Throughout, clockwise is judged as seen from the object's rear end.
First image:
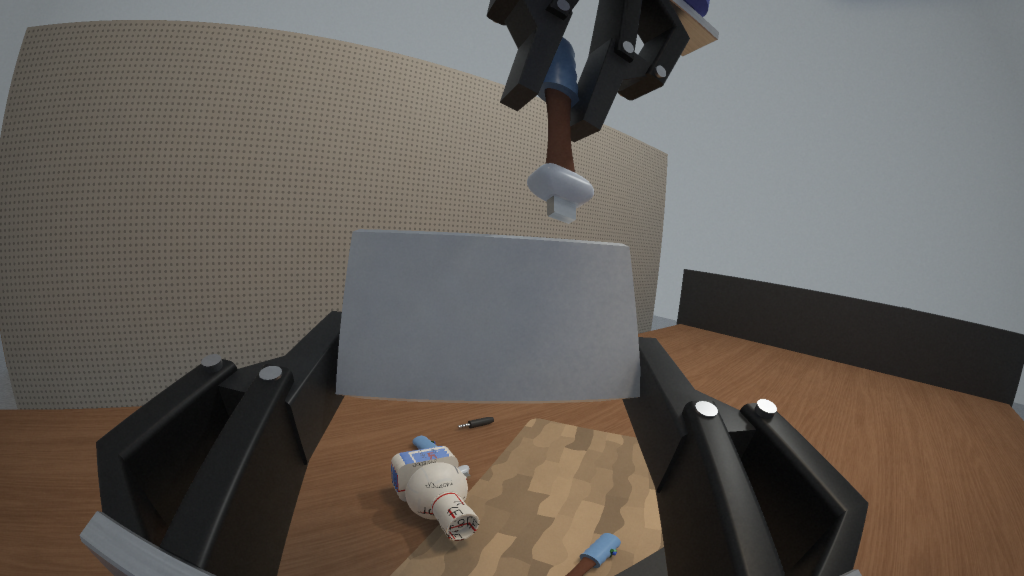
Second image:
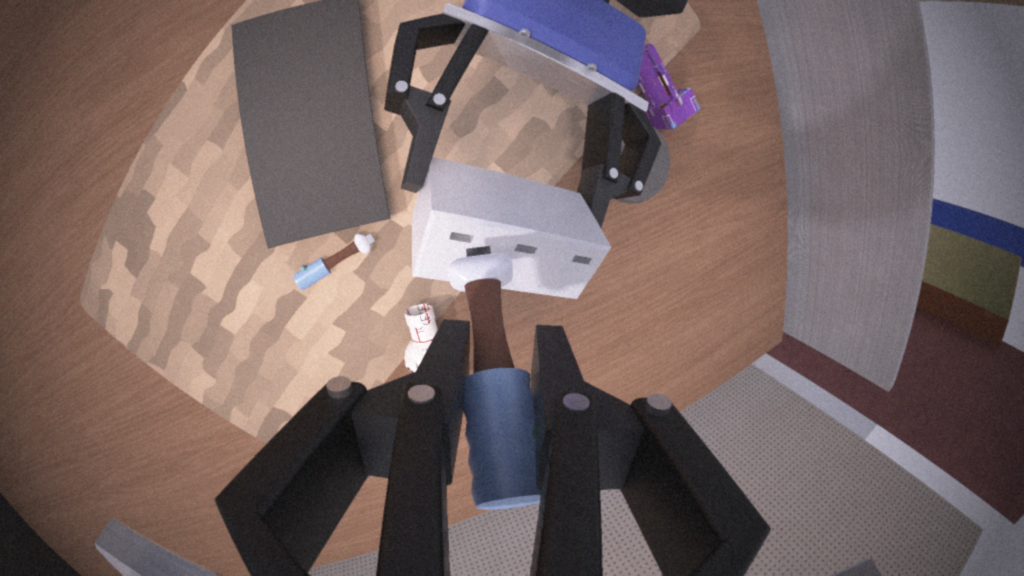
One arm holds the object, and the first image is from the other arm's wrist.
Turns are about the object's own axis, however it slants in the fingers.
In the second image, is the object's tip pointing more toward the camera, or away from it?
away
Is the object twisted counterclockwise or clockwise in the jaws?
counterclockwise
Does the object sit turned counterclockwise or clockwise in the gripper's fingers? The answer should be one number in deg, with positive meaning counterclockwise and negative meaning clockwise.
5
